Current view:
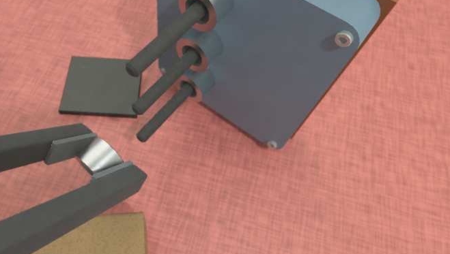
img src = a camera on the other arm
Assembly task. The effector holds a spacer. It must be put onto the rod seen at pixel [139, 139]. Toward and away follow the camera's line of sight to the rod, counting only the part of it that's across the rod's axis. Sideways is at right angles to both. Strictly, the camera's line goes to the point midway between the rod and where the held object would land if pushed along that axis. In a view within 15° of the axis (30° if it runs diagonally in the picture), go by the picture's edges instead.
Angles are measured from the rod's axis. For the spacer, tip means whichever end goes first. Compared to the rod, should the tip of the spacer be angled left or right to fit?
Left.
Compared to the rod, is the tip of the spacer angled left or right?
Right.
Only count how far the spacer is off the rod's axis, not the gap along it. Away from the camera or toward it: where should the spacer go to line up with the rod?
Away from it
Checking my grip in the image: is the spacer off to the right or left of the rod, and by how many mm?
Left, 5.1 mm
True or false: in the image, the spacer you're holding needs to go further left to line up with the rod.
False
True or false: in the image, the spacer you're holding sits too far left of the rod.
True
